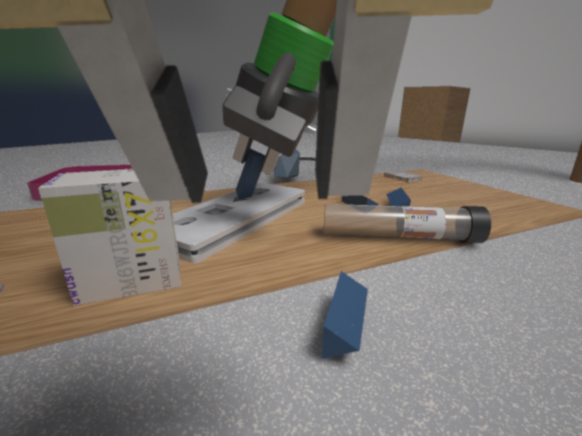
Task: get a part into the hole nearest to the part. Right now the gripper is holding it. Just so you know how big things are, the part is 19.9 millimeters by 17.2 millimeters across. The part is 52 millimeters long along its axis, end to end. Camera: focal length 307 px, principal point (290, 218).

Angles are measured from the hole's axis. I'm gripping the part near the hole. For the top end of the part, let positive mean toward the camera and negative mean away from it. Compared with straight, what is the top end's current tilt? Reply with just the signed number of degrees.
14.4

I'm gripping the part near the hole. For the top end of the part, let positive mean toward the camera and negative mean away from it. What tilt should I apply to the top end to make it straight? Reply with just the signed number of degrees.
-14.4

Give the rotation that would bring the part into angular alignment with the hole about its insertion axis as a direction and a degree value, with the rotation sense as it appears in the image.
clockwise 22.0 deg

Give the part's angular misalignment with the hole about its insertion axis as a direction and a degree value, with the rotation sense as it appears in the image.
anticlockwise 22.0 deg

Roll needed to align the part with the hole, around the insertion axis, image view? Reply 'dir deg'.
cw 22.0

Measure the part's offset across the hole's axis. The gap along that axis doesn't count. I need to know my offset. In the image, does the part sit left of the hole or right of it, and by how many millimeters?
Right of it, 2.8 mm

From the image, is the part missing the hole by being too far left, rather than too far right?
No

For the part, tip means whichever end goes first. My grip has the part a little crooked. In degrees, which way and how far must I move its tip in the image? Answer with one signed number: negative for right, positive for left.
-19.9°

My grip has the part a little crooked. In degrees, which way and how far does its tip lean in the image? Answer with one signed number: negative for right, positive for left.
19.9°
